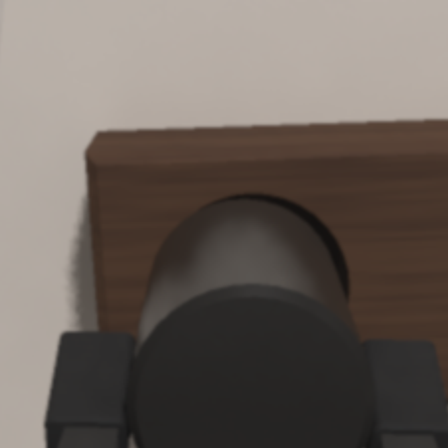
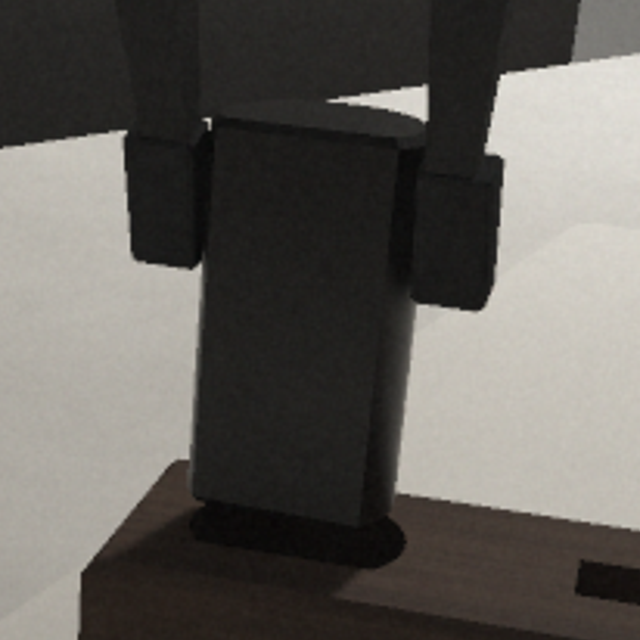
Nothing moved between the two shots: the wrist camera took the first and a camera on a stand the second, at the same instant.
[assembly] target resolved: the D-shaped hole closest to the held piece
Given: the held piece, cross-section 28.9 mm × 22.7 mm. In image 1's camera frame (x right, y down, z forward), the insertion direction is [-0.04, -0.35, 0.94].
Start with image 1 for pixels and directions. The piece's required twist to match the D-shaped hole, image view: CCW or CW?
CCW
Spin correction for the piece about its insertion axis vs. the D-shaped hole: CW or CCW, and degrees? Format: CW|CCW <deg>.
CCW 4
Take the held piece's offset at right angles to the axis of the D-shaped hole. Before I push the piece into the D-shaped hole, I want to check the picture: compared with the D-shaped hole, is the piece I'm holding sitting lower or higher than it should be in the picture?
higher
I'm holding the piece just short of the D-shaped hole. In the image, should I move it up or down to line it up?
down
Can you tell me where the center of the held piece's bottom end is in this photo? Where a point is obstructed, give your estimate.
(242, 291)
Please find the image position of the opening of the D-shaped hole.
(253, 290)
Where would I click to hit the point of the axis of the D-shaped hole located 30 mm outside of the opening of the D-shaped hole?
(258, 346)
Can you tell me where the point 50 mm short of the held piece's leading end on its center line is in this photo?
(250, 400)
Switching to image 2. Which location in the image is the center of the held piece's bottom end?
(290, 498)
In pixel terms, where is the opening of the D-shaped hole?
(297, 531)
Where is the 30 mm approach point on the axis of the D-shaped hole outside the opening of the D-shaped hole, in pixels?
(316, 325)
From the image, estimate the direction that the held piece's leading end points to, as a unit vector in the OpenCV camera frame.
[-0.05, 0.92, 0.39]
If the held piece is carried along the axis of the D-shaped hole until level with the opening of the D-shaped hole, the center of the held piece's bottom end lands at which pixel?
(287, 526)
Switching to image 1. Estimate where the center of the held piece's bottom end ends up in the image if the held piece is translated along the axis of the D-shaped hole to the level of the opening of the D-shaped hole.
(242, 284)
